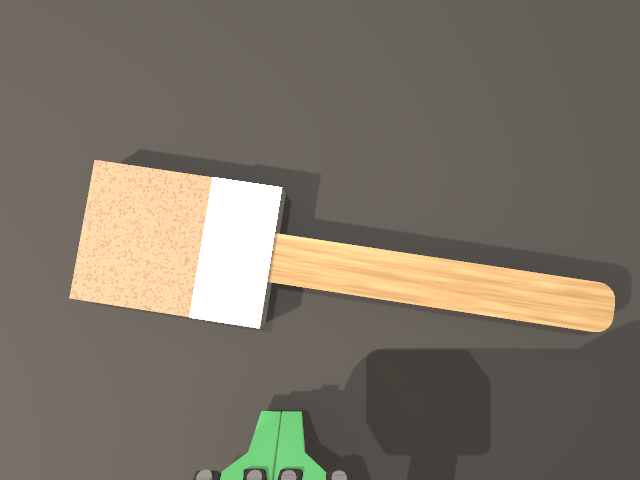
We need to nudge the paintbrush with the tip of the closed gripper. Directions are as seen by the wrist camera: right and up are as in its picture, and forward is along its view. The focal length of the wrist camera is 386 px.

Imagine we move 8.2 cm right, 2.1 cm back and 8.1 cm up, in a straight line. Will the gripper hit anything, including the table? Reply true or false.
false
